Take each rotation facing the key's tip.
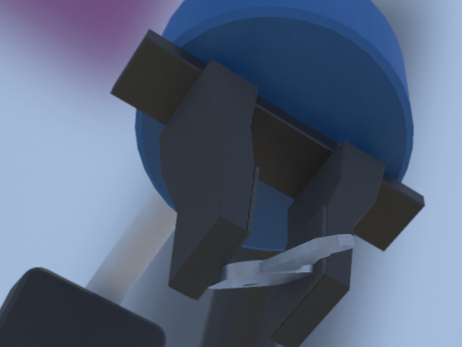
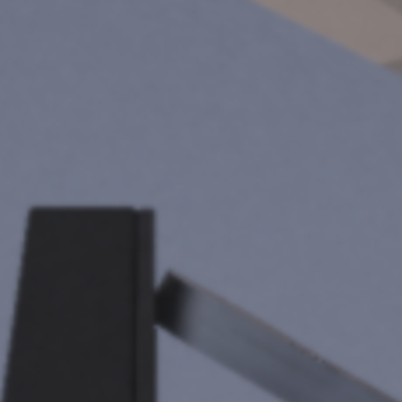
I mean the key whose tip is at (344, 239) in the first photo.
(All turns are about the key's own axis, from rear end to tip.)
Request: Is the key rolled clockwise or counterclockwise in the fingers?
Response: counterclockwise
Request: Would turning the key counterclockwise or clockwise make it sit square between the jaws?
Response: clockwise
